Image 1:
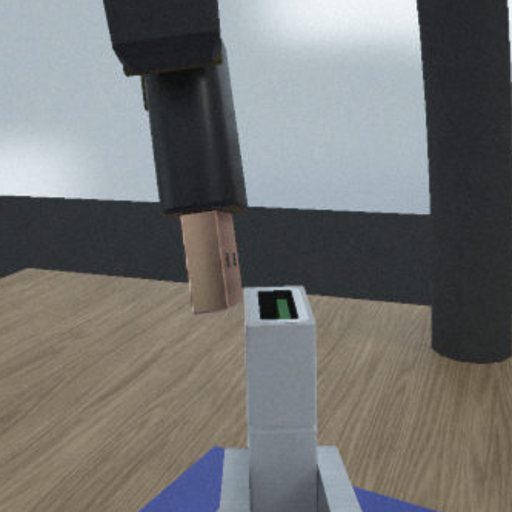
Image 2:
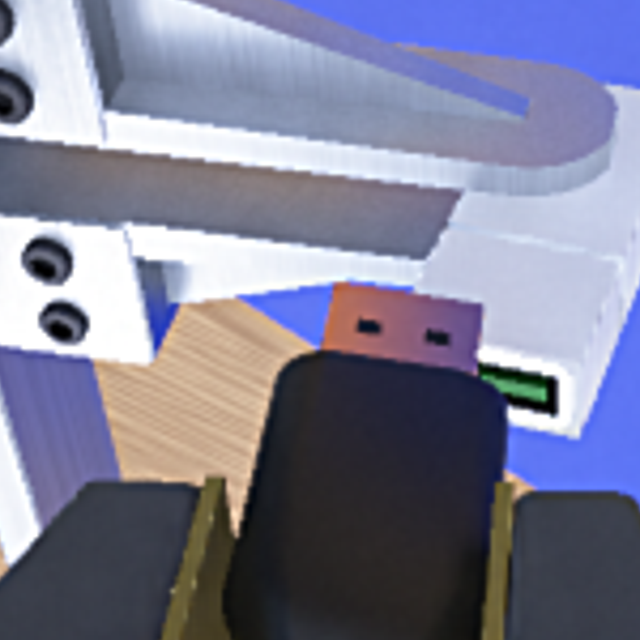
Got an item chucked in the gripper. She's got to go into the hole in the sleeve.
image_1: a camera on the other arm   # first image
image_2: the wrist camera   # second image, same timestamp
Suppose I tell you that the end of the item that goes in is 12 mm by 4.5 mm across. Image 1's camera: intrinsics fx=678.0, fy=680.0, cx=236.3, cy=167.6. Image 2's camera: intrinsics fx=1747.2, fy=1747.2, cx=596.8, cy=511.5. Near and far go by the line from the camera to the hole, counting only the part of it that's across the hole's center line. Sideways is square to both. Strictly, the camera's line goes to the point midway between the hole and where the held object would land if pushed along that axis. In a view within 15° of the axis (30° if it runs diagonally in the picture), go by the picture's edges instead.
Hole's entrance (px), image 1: [276, 304]
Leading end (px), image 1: [219, 307]
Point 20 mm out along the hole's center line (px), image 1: [273, 156]
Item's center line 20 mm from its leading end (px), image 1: [199, 151]
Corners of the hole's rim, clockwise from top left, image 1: [257, 291], [291, 290], [299, 319], [260, 320]
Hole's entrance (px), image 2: [487, 381]
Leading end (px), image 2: [407, 313]
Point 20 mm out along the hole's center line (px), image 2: [408, 557]
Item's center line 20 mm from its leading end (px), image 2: [381, 475]
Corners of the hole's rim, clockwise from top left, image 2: [415, 345], [559, 375], [559, 418], [418, 388]
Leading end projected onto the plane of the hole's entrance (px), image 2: [414, 299]
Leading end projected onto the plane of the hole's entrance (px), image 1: [220, 321]
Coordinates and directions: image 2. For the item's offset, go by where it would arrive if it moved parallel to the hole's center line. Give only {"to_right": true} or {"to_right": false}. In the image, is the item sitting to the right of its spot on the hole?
{"to_right": false}
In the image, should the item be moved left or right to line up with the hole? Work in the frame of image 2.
Right
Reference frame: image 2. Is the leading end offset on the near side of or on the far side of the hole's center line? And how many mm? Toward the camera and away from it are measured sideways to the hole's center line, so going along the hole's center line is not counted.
5 mm to the near side
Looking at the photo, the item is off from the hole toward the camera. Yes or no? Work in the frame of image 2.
Yes
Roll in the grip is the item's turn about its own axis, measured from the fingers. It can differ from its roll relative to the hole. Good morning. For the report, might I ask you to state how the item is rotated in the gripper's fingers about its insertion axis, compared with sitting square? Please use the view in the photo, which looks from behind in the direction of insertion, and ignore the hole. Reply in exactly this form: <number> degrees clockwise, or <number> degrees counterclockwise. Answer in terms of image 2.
9 degrees clockwise
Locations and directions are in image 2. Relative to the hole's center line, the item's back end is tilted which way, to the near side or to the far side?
Near side
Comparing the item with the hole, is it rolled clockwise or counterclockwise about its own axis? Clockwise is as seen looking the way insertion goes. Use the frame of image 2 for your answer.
Clockwise
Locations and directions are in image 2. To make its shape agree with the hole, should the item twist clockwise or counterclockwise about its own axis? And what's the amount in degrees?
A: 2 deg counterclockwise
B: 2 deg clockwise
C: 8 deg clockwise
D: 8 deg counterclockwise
D
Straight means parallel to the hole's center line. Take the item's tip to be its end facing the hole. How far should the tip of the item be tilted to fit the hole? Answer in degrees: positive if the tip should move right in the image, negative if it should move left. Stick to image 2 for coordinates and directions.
+11°
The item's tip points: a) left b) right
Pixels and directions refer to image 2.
a
